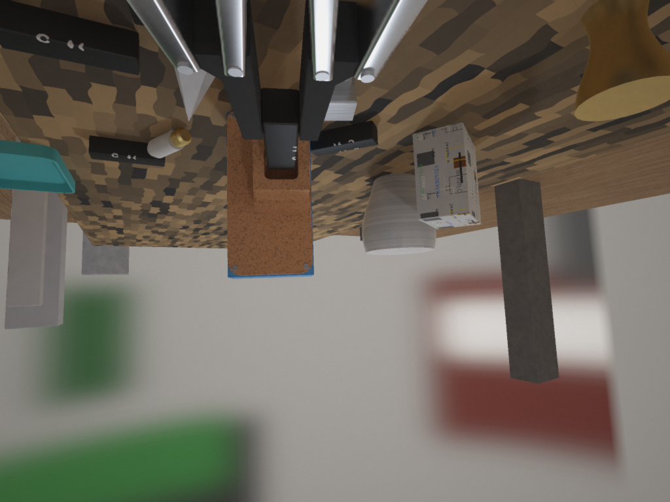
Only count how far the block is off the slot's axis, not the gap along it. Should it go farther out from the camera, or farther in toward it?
Farther in toward the camera, 1.5 mm.
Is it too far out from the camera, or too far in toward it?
Too far out from the camera, 1.5 mm.
